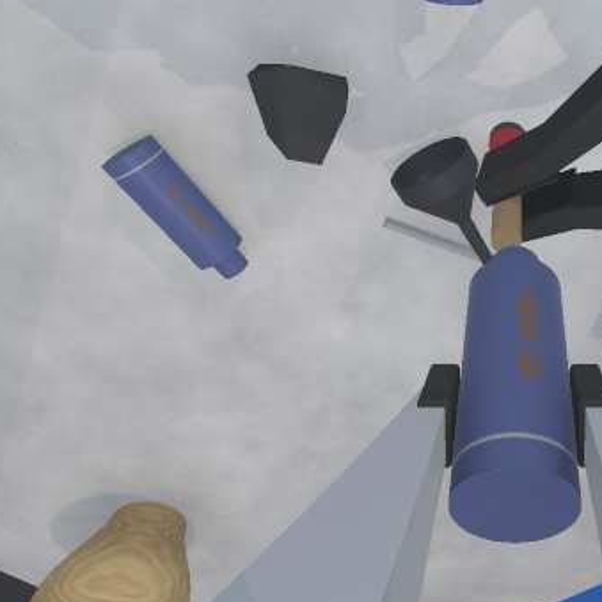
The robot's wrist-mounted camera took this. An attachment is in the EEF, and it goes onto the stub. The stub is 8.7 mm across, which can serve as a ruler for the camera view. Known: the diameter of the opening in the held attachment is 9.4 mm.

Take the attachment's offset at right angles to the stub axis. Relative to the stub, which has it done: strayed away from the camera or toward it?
away

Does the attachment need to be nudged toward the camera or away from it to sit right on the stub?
Toward it

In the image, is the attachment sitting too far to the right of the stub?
Yes

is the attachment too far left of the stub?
no

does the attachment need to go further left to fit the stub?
yes
